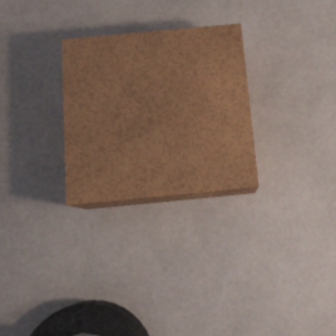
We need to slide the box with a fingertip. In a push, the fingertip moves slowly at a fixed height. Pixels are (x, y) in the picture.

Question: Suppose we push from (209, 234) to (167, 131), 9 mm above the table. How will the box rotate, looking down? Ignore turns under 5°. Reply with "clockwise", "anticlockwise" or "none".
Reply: none
